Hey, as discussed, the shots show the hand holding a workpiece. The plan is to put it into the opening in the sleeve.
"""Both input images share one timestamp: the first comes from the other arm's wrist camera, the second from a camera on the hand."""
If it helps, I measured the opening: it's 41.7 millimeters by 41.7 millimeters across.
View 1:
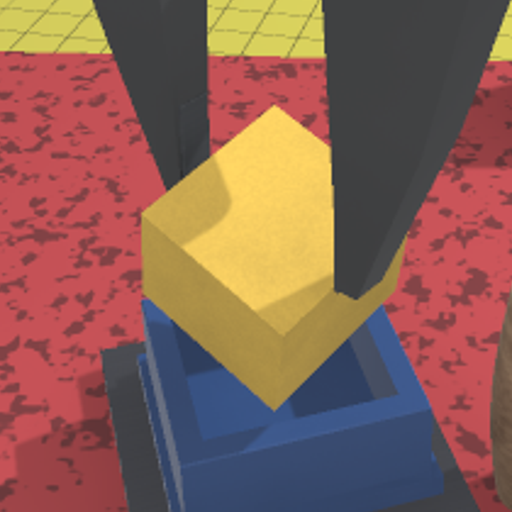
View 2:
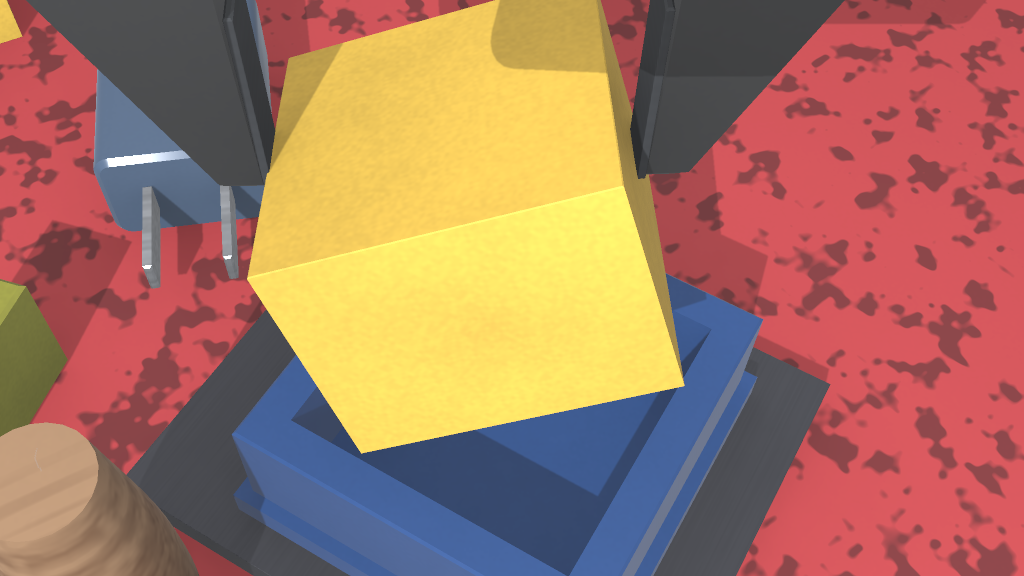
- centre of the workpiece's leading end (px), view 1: (270, 291)
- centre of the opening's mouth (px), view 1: (278, 349)
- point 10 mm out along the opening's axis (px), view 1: (276, 314)
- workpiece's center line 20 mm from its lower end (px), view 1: (275, 240)
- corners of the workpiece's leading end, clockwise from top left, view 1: (143, 293), (267, 186), (395, 290), (274, 411)
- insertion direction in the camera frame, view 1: [0.01, 0.90, 0.43]
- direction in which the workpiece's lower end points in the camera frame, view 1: [-0.10, 0.70, 0.70]
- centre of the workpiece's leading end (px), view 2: (514, 300)
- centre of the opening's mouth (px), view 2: (507, 373)
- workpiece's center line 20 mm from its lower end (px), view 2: (463, 183)
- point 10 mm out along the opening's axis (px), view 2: (509, 334)
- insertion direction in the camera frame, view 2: [-0.02, 0.56, 0.83]
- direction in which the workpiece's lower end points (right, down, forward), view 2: [0.29, 0.67, 0.68]
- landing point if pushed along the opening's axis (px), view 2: (511, 366)
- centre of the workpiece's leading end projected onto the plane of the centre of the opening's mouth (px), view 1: (273, 351)

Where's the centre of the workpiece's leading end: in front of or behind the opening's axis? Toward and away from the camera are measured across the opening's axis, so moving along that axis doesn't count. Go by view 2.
behind

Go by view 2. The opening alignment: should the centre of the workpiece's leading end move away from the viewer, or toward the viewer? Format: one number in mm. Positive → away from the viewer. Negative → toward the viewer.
-1.0

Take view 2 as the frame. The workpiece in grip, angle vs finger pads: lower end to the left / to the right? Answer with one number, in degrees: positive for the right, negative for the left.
+17.2

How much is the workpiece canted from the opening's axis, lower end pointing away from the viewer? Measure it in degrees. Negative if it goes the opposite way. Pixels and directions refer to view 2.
-9.7

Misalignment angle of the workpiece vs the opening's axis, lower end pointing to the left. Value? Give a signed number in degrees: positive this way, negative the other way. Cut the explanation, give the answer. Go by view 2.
-18.5

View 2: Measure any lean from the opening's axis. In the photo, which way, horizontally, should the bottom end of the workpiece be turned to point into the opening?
Left

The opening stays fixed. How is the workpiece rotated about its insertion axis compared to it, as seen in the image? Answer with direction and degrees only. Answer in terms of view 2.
counterclockwise 33.2 degrees

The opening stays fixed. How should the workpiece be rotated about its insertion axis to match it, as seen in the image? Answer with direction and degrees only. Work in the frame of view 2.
clockwise 33.2 degrees
